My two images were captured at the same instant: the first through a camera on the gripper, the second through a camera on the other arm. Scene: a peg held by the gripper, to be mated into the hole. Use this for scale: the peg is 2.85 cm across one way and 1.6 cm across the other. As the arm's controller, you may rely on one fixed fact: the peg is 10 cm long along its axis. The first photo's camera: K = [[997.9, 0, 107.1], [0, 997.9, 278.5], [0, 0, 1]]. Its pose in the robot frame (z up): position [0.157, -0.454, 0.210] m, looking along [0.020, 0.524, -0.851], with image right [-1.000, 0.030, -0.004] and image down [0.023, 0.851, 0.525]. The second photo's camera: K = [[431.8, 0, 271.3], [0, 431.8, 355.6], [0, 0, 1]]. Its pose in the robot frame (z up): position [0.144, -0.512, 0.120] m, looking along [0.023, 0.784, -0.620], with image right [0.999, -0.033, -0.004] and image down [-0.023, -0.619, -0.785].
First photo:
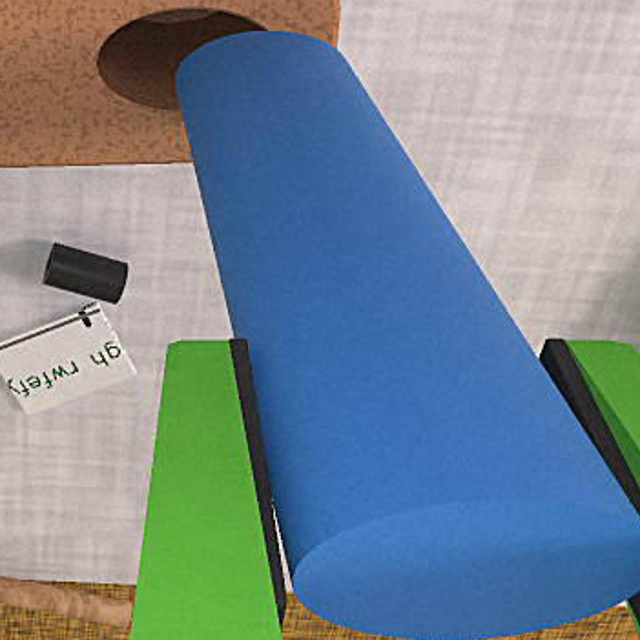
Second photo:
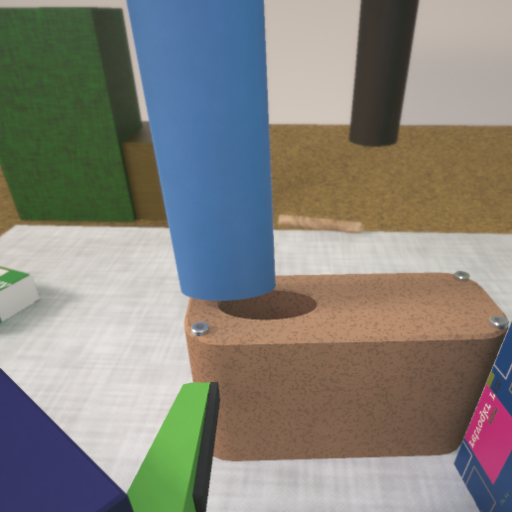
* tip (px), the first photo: [262, 78]
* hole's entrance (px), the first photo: [187, 62]
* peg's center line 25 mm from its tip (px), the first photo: [291, 146]
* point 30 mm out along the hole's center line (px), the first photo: [201, 135]
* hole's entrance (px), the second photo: [268, 303]
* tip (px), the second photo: [228, 287]
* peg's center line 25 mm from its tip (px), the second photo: [218, 202]
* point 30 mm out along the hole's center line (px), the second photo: [266, 204]
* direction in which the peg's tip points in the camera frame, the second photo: [0.04, 0.80, 0.60]
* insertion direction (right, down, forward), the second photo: [0.00, 0.78, 0.62]
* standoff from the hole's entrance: 4.9 mm
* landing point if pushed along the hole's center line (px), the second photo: [229, 301]
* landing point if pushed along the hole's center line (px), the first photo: [258, 68]

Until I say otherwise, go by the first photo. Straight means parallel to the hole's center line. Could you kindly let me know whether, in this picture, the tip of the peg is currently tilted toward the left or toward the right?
The tip is tilted toward the left.

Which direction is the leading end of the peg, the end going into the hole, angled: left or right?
left

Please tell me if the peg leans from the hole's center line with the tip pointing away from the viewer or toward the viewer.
toward

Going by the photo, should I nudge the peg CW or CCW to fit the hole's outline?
Nudge it 1.7° CCW.

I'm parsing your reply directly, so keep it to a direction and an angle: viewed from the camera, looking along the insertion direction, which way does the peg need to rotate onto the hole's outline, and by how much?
counterclockwise 1.7°

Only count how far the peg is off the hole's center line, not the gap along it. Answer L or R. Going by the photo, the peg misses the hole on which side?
R

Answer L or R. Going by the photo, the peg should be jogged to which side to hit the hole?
L

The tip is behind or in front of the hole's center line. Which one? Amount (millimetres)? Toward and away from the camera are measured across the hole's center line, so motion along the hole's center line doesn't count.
4.7 mm behind
